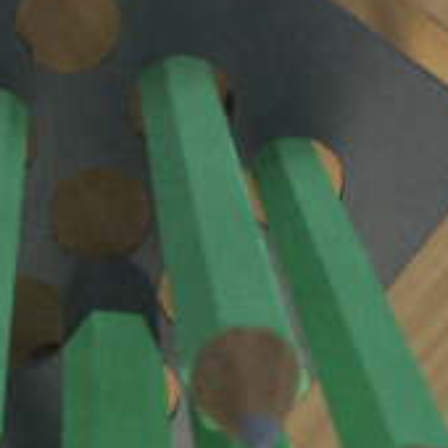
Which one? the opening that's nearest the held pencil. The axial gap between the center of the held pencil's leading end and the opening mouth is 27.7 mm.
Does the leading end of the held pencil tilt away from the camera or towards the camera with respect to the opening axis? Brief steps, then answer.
Leading end at (109, 297)
20 mm back along its center line: (113, 377)
If it were straight, that would be at (113, 366)
The difference has a component of 10.8 px away from the camera
At about 10.46 px/mm, that's 10.8 / 10.46 = 1.0 mm
Its back end leans asin(1.0 / 20) = 3° that way, so its leading end points towards the camera
Answer: towards
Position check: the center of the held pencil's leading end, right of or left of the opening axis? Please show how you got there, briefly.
Leading end at (109, 297), opening at (99, 216)
Gap along the axis ≈ 27.7 mm
Pushed straight in, it lands at (105, 219)
Its miss has a component of 5.6 px right
Scale that way ≈ 8.91 px/mm
Offset = 5.6 / 8.91 = 0.6 mm
Answer: right
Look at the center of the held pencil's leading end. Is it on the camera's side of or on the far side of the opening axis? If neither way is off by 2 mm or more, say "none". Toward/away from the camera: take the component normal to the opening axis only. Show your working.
Leading end at (109, 297), opening at (99, 216)
Gap along the axis ≈ 27.7 mm
Pushed straight in, it lands at (105, 219)
Its miss has a component of 3.6 px away from the camera
Scale that way ≈ 8.56 px/mm
Offset = 3.6 / 8.56 = 0.4 mm
Answer: none
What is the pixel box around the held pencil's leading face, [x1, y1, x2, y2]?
[73, 263, 145, 330]
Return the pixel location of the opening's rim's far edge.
(101, 265)
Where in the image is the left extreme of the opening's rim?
(48, 219)
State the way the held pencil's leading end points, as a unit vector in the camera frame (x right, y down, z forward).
[-0.05, -0.32, 0.95]
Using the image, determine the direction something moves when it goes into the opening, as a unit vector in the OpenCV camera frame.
[-0.04, -0.27, 0.96]
